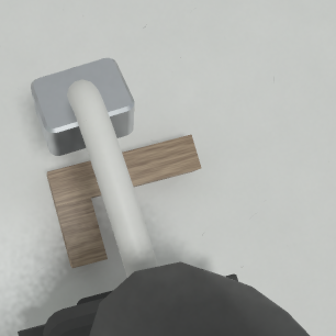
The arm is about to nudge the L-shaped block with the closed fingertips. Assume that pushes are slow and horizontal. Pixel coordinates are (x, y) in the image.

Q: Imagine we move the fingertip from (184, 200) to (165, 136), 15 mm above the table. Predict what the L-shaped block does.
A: It slides, and turns counterclockwise by about 25° (seen from above).
